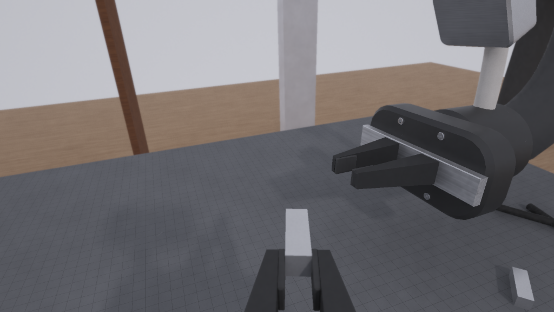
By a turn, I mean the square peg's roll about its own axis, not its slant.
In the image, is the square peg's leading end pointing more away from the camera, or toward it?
Away

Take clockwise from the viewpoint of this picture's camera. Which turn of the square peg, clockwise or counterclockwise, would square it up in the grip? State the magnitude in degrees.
Counterclockwise, 1°
